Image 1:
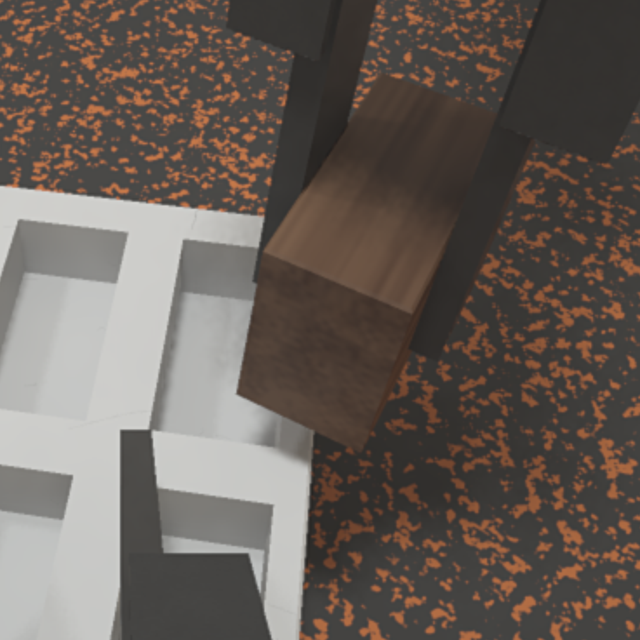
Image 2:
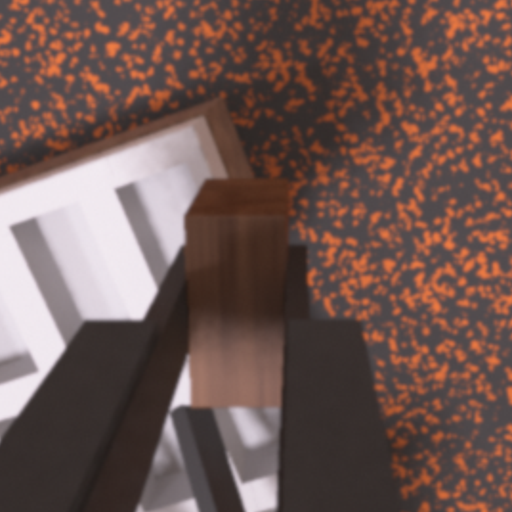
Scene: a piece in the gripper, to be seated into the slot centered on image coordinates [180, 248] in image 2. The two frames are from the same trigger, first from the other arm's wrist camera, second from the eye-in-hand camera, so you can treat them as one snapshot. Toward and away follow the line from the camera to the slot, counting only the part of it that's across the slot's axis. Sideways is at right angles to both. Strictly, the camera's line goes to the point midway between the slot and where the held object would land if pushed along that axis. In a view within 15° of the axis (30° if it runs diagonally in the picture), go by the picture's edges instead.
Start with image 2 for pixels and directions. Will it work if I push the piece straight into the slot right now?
No. Roll the piece 20° counterclockwise, as seen from its back end. Move the piece 2.28 cm left and 1.26 cm away from the camera. Then guide it straight in.
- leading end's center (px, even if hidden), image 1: [349, 329]
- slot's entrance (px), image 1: [227, 335]
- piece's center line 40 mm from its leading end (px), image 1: [391, 192]
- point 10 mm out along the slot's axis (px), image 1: [230, 307]
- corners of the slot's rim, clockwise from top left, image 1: [183, 238], [297, 252], [278, 448], [148, 429]
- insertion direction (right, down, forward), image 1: [0.01, 0.63, 0.77]
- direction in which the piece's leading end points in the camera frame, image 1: [-0.02, 0.63, 0.78]
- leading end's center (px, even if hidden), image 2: [248, 259]
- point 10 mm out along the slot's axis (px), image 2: [174, 258]
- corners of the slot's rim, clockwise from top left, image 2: [113, 188], [186, 162], [244, 305], [173, 328]
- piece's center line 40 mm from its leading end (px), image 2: [237, 310]
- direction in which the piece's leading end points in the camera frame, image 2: [0.00, -0.22, 0.98]
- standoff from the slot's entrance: 1.59 cm
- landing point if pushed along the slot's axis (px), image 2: [253, 242]
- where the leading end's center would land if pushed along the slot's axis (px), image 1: [338, 374]
